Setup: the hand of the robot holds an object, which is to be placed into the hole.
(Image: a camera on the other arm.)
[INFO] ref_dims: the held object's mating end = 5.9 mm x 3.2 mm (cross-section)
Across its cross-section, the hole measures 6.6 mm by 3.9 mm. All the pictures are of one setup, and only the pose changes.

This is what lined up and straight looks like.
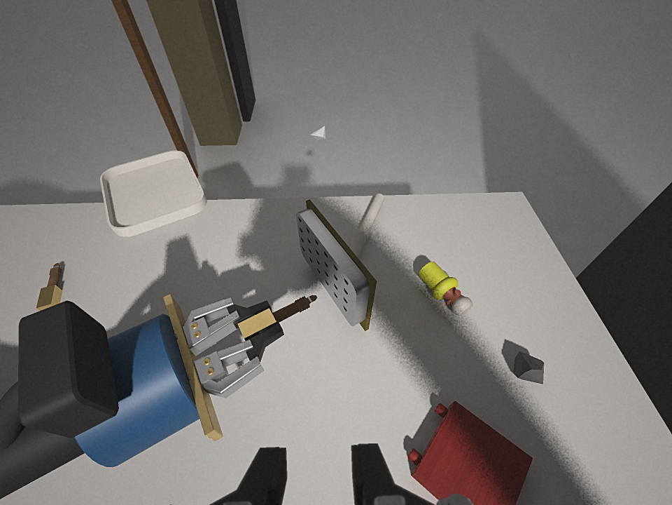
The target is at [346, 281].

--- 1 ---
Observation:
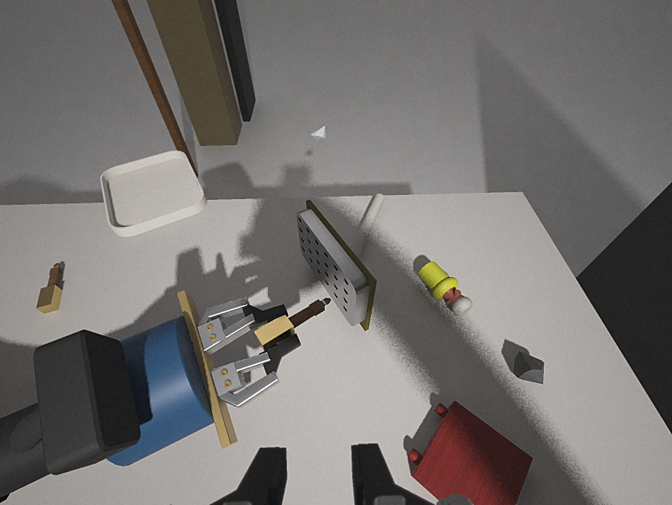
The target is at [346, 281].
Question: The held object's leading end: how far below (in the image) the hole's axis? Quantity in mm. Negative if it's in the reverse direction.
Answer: 7.1
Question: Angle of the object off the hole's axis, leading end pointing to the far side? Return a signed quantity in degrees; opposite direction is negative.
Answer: 5

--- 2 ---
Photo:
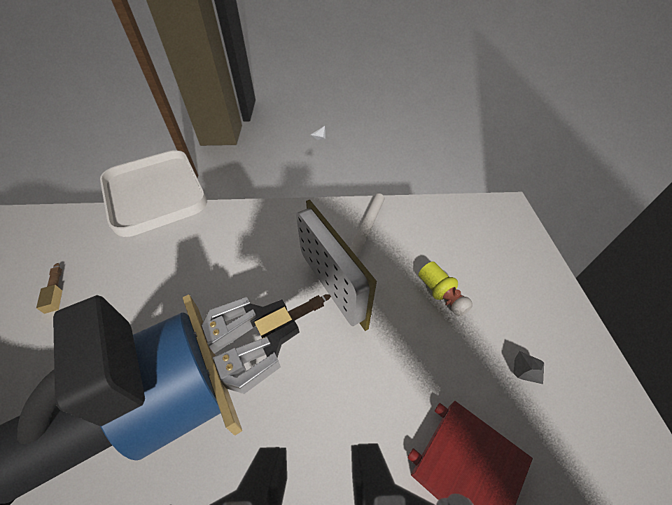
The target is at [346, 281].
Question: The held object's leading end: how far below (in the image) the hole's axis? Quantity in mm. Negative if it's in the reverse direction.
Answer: 4.5
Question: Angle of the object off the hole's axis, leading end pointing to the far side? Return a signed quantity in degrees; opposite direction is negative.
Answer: 0

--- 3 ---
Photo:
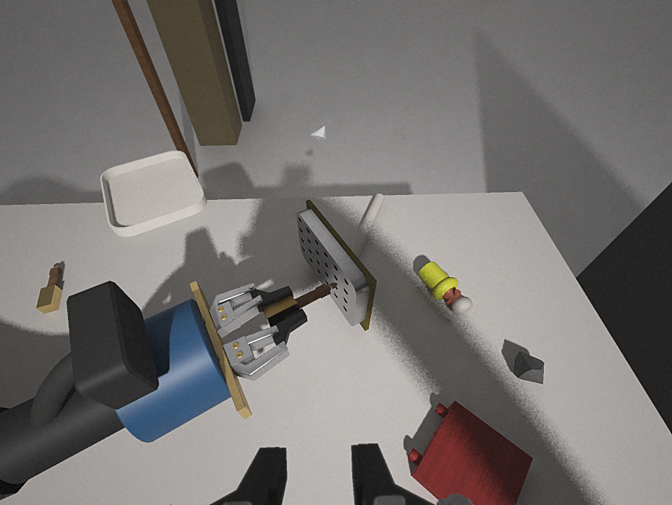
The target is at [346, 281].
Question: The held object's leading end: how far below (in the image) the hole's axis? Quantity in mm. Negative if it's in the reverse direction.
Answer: -2.1
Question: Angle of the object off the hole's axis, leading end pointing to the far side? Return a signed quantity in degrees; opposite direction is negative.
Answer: 0

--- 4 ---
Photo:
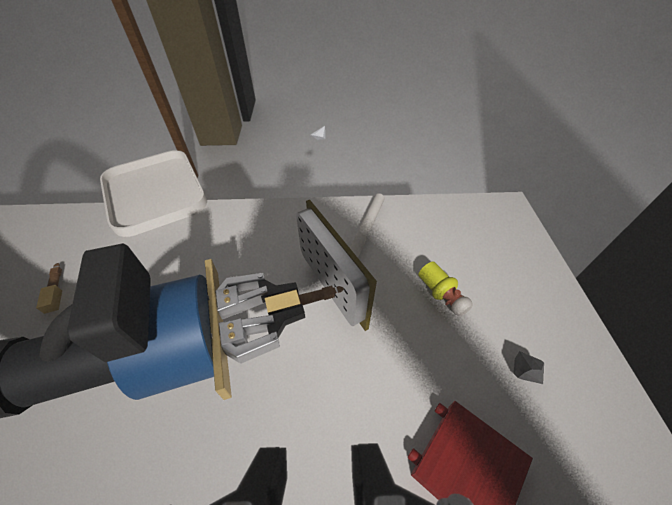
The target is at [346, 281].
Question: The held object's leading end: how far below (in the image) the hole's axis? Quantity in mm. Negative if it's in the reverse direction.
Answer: 4.2
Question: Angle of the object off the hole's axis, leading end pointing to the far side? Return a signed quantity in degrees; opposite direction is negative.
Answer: -6

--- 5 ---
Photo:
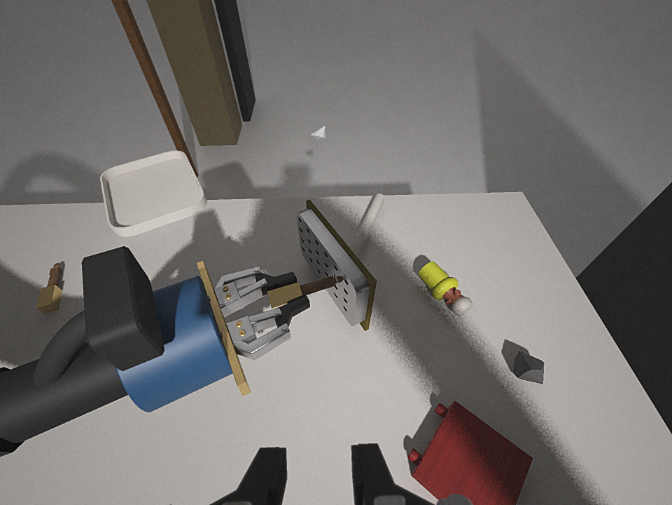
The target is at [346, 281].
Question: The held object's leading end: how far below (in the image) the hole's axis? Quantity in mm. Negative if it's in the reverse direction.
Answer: -4.1
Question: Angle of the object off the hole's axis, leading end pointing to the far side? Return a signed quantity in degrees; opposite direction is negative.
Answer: -3

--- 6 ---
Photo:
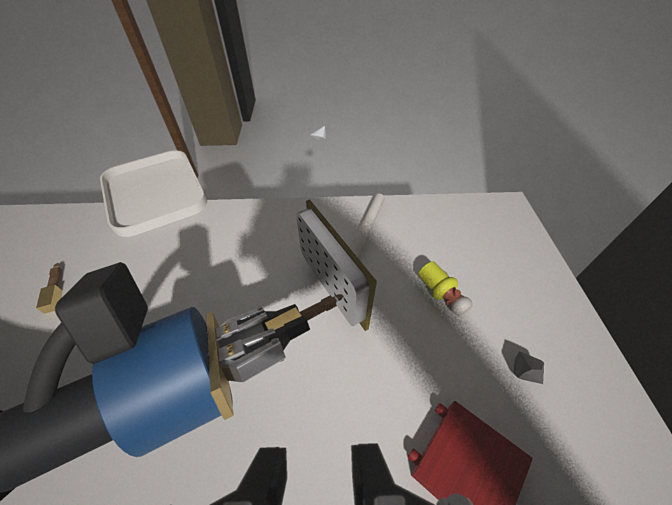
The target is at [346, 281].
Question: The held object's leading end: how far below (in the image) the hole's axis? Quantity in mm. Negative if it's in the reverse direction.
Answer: 9.2
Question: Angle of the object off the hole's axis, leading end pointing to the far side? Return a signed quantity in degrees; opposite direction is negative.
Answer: 0

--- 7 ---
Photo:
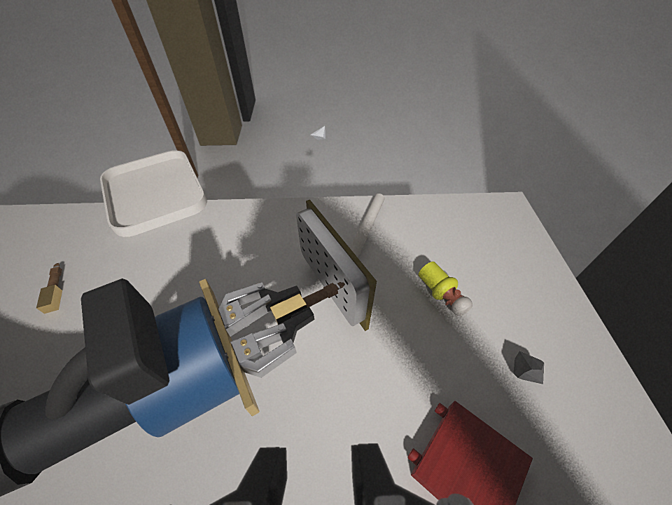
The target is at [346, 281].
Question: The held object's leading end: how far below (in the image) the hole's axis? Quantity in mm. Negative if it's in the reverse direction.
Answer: 0.7
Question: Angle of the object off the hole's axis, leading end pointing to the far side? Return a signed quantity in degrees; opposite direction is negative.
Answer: -1
